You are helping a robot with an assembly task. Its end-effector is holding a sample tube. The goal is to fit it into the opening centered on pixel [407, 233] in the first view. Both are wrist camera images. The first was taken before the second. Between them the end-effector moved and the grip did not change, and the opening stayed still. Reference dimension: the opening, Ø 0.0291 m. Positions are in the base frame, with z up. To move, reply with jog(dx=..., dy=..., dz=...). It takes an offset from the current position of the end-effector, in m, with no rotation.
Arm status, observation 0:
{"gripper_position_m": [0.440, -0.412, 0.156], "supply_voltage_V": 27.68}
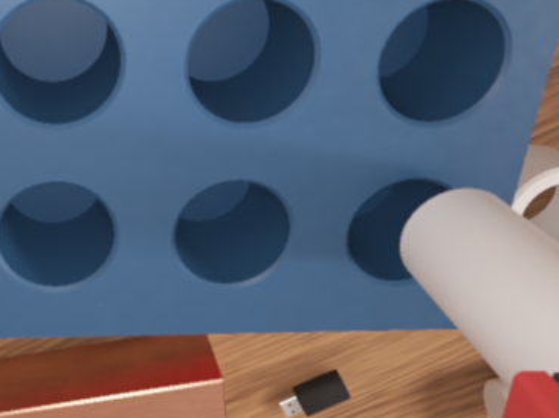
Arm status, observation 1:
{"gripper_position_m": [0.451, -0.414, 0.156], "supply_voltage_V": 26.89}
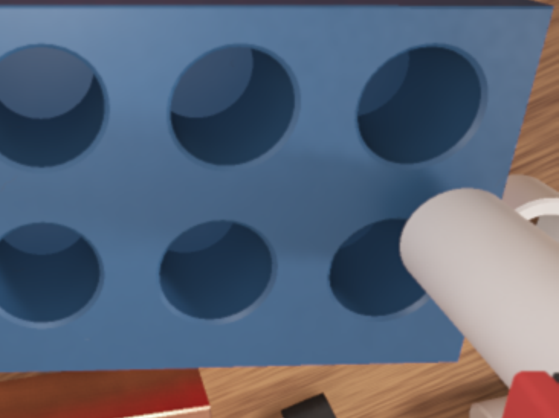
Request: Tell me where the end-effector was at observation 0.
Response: [0.440, -0.412, 0.156]
